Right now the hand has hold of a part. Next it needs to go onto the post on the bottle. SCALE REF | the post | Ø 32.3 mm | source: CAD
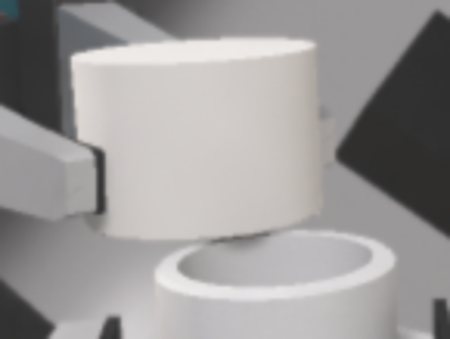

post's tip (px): [275, 259]
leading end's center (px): [205, 211]
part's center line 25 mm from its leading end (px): [194, 52]
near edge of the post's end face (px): [281, 291]
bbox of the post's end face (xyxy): [159, 230, 389, 293]
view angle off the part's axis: 77 deg
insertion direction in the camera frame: [0.04, 0.98, 0.17]
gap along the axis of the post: 0.8 mm
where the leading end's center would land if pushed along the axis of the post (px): [205, 216]
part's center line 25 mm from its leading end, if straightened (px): [194, 52]
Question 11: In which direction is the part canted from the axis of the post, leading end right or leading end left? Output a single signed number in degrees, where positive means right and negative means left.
0
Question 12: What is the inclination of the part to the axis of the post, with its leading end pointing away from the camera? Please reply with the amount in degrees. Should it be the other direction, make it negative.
0
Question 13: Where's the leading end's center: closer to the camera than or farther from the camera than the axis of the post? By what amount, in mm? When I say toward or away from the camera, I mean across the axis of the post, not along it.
farther, 28.2 mm
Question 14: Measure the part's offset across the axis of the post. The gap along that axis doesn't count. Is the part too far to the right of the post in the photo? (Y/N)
N
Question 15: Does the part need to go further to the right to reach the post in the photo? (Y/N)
Y
